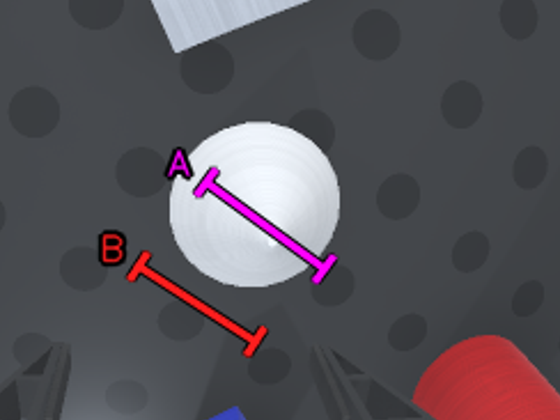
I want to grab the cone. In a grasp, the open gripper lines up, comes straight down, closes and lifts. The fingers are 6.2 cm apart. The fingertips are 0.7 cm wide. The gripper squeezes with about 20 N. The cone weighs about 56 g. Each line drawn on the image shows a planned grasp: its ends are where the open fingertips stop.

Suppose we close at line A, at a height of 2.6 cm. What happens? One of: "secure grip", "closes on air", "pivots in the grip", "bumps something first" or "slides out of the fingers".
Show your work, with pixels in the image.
Open fingertips: [206, 182] and [324, 268]
Way in: clear.
The fingers overlap it by 1.3 cm from their tips.
They meet a corner or a slope.
That's too steep for friction to hold.
Answer: slides out of the fingers
